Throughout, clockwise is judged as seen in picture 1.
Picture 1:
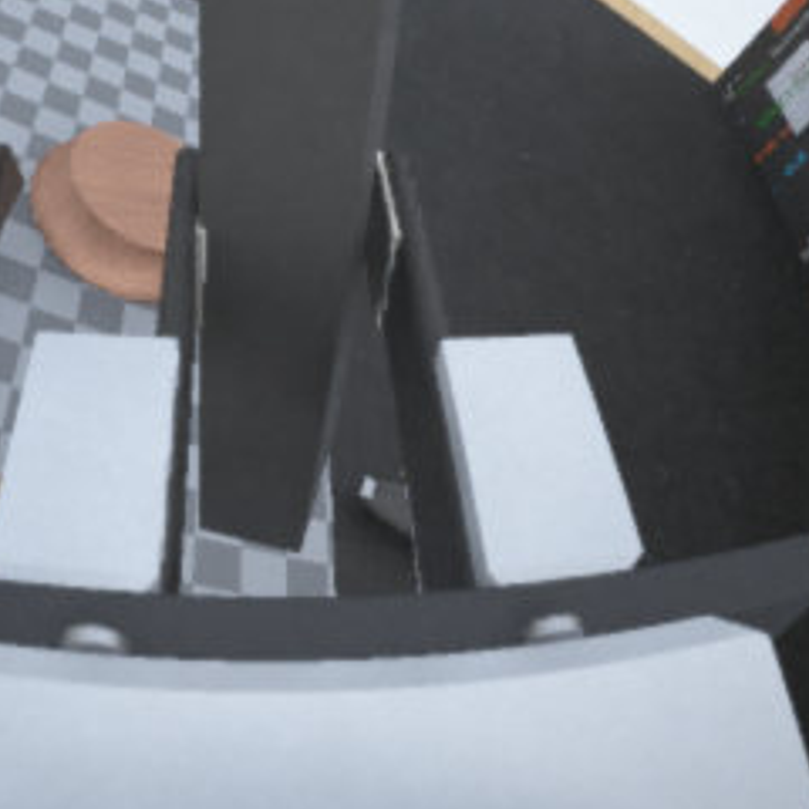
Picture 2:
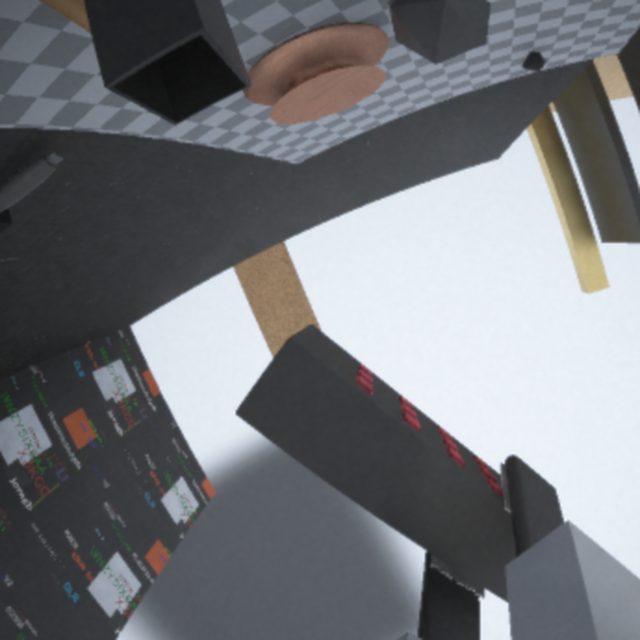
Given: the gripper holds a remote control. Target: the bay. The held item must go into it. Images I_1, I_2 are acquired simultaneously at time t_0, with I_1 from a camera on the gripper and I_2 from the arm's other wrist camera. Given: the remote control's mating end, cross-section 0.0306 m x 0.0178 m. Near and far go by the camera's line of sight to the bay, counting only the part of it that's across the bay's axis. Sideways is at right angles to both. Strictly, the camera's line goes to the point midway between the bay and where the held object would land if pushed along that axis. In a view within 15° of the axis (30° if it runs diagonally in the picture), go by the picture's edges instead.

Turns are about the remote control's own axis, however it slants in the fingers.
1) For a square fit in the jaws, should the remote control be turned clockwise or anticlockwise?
anticlockwise
